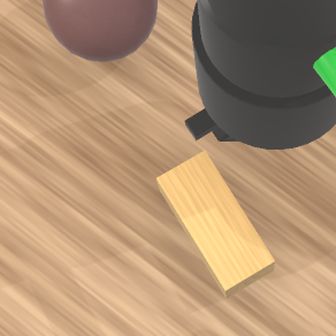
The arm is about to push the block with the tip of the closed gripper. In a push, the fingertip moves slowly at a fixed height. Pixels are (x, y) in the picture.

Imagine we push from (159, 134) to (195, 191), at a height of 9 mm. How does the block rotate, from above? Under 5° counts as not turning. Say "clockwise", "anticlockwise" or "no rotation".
no rotation

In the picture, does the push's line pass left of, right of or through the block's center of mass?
Through it
